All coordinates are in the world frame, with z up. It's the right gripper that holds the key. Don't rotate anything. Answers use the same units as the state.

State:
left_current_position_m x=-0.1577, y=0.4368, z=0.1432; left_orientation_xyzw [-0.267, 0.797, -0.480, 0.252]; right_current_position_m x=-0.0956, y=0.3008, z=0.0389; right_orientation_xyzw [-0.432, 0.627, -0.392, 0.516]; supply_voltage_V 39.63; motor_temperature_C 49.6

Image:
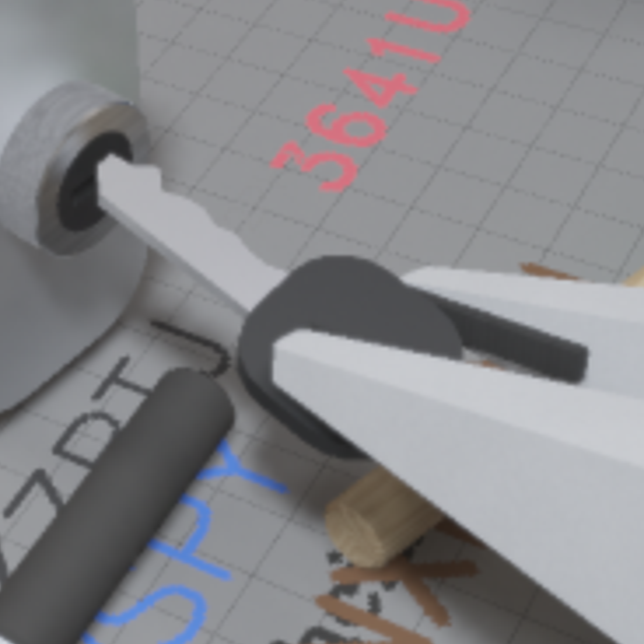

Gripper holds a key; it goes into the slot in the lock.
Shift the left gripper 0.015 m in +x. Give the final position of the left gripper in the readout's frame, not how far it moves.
x=-0.1427, y=0.4368, z=0.1432
